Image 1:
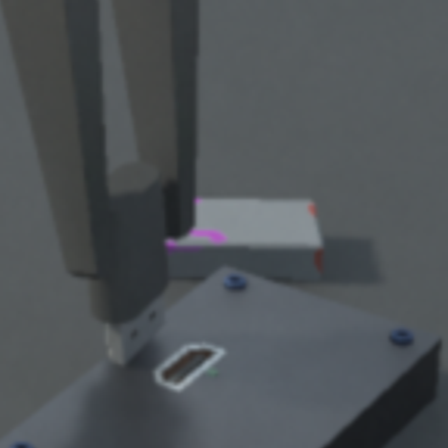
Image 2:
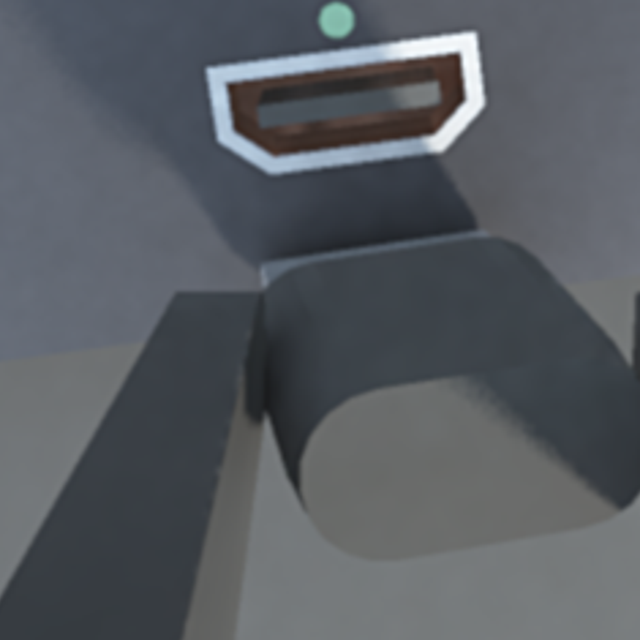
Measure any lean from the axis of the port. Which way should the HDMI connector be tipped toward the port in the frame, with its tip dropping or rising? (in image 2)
dropping
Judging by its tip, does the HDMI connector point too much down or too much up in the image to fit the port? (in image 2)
up
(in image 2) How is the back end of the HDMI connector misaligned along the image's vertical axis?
Tilted down
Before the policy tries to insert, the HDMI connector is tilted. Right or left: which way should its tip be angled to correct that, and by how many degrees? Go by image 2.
Right, 8.3 degrees
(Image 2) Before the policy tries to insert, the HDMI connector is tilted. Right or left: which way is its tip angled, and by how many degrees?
Left, 8.3 degrees
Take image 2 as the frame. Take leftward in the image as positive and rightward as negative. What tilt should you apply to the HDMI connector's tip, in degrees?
-8.3°
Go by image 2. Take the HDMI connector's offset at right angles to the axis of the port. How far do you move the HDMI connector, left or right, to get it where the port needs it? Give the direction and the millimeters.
1.6 mm left
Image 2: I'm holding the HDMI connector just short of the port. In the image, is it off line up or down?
down
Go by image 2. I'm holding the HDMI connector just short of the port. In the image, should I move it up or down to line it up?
up
